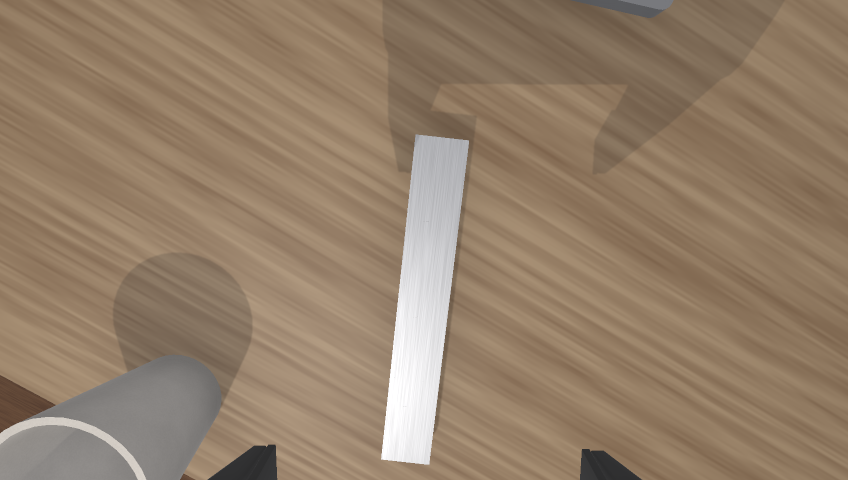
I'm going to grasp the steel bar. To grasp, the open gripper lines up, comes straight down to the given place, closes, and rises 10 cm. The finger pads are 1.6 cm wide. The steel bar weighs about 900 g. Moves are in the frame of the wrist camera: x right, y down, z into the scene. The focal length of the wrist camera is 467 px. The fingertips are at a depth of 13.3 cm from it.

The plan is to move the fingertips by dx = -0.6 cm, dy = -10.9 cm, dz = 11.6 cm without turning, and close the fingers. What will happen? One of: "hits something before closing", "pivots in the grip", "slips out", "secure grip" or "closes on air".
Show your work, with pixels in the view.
Open fingertips: (334, 158) and (496, 159)
Their height above the table: 1.5 cm
Way in: clear.
The fingers overlap it by 0.8 cm from their tips.
Width at the pads: 2.7 cm
Once gripped, the pads press on it head-on.
Weight: about 900 g
Center of mass: (423, 302), 8.1 cm horizontally from the middle of where it's gripped
That's more twist than the pads can resist.
Answer: pivots in the grip

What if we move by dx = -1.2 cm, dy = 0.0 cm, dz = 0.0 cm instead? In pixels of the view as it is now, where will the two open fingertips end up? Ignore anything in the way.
(234, 469) and (536, 474)

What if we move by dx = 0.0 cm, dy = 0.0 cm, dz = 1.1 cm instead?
(288, 451) and (567, 455)
